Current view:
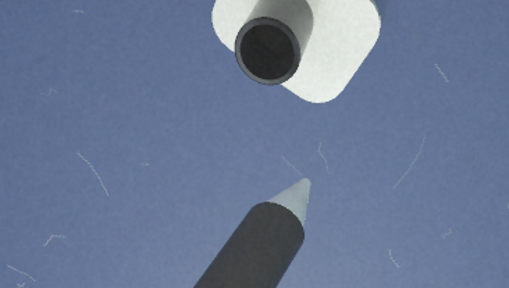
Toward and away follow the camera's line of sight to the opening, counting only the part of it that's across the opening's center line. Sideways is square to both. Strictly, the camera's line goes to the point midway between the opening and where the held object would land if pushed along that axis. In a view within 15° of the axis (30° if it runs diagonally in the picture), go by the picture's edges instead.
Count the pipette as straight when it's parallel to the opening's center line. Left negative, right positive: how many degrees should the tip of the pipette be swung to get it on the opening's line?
-10°
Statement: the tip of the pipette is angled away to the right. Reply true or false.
true
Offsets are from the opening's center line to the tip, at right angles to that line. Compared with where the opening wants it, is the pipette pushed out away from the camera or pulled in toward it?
Pushed out
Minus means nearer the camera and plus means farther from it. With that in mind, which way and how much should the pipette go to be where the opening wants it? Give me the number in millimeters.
-19.4 mm
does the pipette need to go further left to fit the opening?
yes
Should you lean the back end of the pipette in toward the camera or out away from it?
toward
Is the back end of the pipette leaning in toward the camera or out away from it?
away
